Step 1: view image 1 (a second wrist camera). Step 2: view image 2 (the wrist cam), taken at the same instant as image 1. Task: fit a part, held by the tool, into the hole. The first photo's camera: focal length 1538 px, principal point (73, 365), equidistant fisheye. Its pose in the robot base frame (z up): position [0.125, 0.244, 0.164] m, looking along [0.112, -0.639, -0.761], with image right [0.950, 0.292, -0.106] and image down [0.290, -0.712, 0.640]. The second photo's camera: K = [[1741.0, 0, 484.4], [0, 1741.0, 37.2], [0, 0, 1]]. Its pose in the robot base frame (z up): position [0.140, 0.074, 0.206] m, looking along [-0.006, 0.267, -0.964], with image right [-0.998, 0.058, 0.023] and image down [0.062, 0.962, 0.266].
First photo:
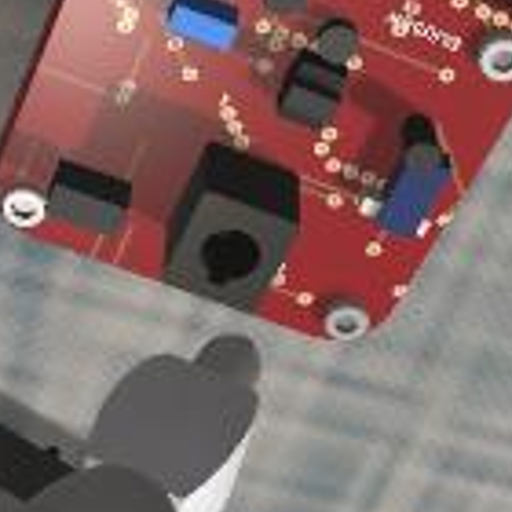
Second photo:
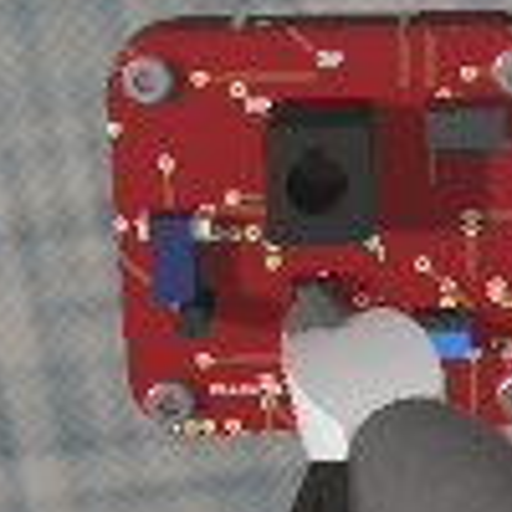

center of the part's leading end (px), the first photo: (240, 350)
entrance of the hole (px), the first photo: (230, 254)
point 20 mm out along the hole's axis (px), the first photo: (225, 363)
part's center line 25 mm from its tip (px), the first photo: (146, 479)
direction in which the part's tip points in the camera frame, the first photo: [0.43, -0.48, 0.76]
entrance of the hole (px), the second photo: (317, 186)
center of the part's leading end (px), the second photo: (307, 313)
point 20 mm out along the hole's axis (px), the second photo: (304, 253)
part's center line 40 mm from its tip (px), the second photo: (444, 501)
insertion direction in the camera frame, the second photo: [-0.02, -0.27, 0.96]
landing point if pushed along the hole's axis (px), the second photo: (322, 228)
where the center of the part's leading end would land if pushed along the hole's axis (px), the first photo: (244, 220)
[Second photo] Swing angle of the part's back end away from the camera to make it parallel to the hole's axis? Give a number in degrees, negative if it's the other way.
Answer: 4
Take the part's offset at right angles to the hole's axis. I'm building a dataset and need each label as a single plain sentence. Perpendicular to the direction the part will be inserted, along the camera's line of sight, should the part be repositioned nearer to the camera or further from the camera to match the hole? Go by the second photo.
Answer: It should be repositioned nearer to the camera.
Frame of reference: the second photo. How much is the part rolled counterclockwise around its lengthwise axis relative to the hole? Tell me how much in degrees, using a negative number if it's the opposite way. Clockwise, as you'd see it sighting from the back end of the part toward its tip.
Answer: 10
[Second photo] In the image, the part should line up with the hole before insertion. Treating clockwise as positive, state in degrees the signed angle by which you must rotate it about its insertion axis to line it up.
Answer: +10°
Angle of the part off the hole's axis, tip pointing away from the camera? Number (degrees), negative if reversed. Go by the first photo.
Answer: 8
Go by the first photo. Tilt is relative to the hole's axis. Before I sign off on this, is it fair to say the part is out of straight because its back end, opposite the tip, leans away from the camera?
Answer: No
